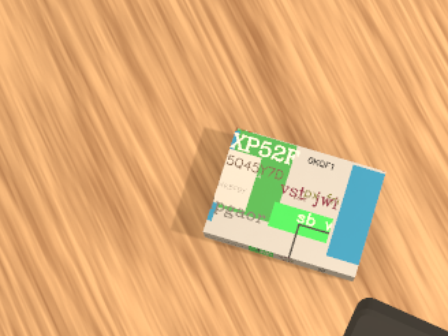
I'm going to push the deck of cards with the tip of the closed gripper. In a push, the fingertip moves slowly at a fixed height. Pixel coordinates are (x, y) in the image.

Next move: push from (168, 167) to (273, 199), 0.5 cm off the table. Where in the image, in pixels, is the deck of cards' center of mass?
(294, 204)

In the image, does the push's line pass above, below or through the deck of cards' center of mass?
Through it

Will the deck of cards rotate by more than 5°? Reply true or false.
false
